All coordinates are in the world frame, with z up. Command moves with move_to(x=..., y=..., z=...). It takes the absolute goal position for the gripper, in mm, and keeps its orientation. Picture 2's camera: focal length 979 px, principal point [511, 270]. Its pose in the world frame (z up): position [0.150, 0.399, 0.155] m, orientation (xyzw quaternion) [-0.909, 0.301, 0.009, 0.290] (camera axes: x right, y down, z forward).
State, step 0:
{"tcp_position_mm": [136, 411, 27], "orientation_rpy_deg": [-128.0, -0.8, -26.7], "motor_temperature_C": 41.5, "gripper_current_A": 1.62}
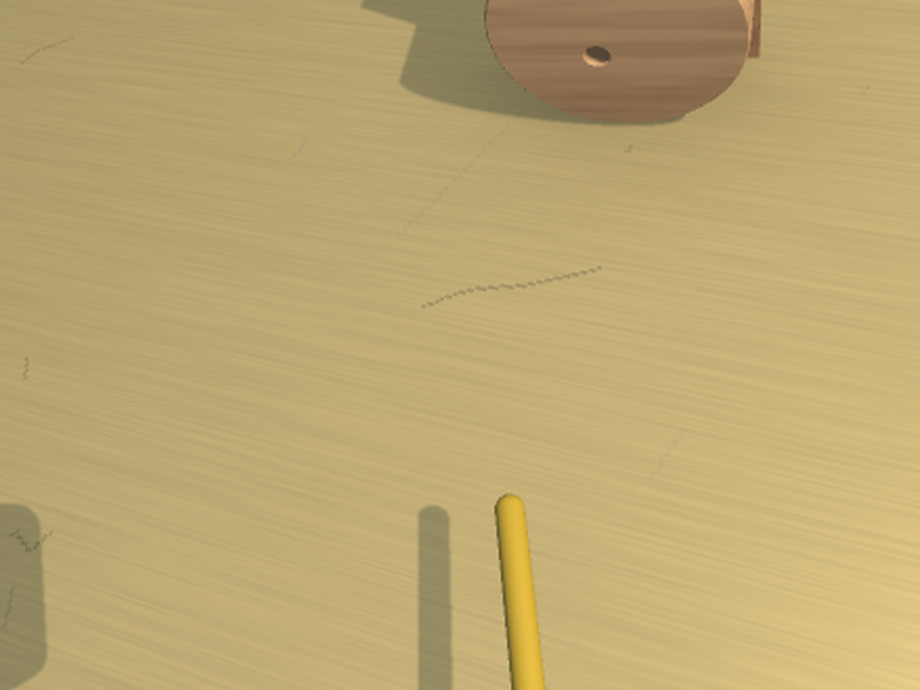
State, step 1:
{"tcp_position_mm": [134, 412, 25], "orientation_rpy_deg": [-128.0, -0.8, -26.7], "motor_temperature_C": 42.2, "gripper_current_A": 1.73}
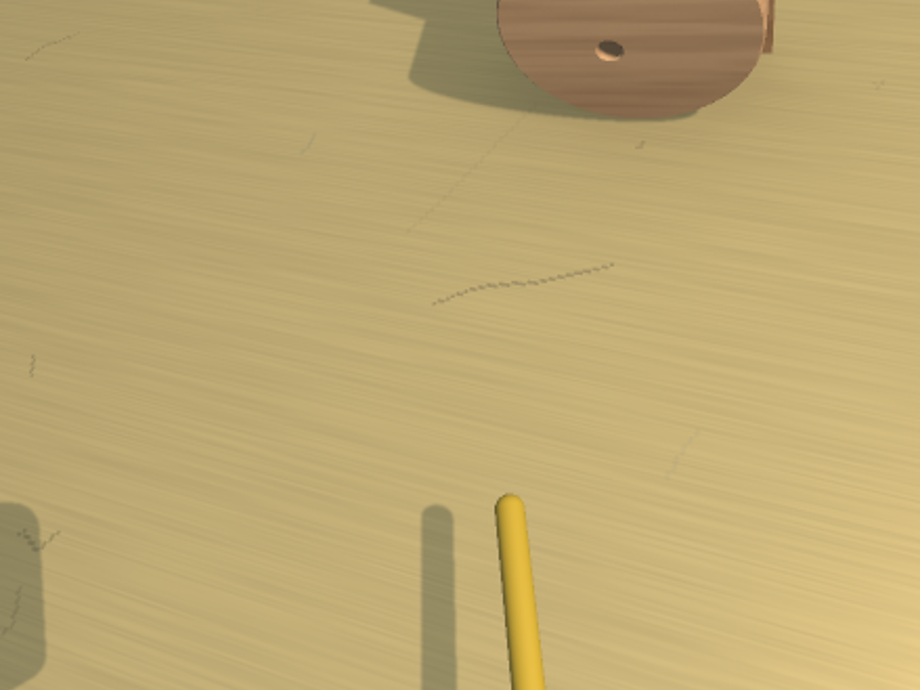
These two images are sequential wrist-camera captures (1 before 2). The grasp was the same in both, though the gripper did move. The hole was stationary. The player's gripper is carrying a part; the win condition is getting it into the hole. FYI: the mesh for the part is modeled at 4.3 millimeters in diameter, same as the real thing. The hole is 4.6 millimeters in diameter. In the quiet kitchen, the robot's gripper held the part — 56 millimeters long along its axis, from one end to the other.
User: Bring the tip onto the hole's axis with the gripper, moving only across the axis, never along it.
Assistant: move_to(x=136, y=410, z=24)

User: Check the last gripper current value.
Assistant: 1.73 A

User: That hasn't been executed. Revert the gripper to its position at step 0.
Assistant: move_to(x=136, y=411, z=27)
